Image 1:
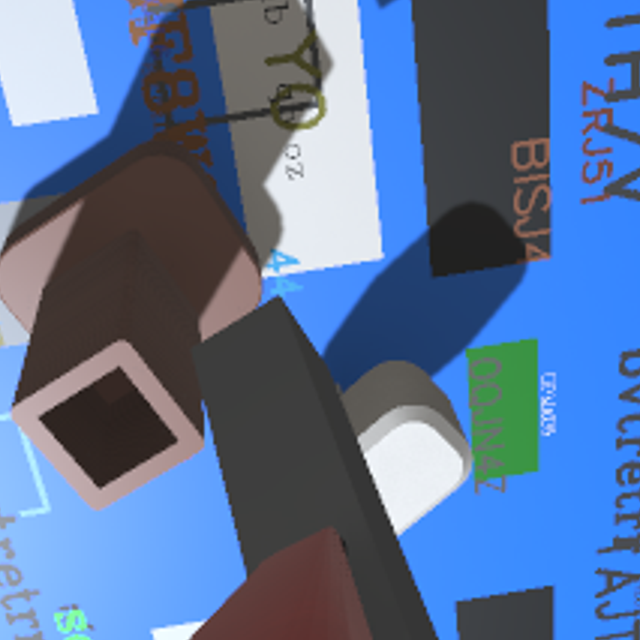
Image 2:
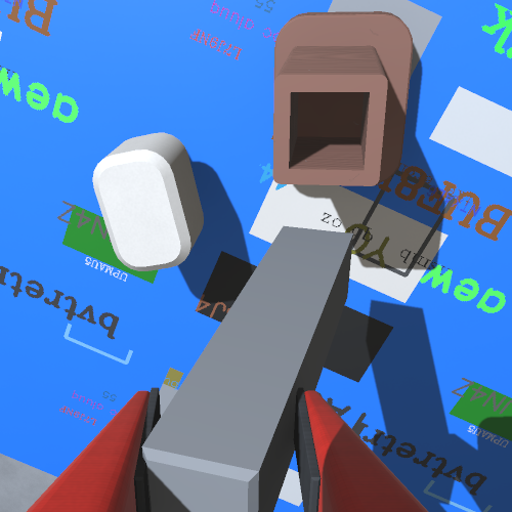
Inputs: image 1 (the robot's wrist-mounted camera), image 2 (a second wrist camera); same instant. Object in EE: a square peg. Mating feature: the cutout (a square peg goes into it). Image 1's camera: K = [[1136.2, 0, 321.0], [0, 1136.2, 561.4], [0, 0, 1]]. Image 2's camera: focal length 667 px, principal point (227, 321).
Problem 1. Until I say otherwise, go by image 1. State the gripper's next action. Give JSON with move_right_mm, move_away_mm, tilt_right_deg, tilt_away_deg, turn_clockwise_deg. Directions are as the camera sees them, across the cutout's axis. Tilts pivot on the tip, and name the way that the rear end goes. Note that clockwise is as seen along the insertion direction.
{"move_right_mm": -26.5, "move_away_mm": 16.8, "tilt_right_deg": -7, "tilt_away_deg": -6, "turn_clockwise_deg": -1}
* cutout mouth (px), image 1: (109, 429)
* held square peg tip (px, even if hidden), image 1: (259, 355)
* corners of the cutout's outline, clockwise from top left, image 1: (36, 417), (119, 365), (179, 441), (99, 489)
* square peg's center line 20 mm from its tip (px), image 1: (281, 419)
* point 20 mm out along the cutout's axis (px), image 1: (103, 486)
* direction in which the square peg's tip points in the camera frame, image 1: [-0.21, -0.65, 0.73]
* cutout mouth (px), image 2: (327, 132)
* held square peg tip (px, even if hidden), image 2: (316, 259)
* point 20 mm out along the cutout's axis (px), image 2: (326, 153)
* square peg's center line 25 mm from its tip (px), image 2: (295, 305)
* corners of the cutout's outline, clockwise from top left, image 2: (290, 92), (369, 92), (363, 170), (288, 168)
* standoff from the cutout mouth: 3.8 mm
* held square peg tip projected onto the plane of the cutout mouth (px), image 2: (317, 254)
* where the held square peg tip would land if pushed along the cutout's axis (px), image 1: (258, 345)
